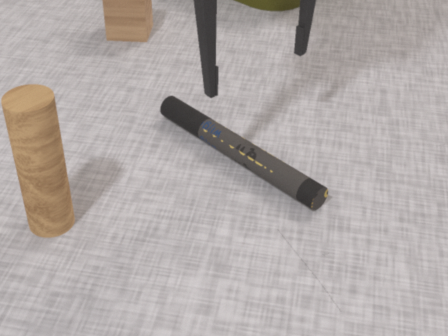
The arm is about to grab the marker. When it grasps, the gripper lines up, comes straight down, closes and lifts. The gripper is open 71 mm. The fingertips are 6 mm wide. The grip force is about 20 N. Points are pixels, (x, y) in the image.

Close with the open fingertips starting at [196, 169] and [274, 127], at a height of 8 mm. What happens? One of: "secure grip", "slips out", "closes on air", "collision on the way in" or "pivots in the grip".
secure grip
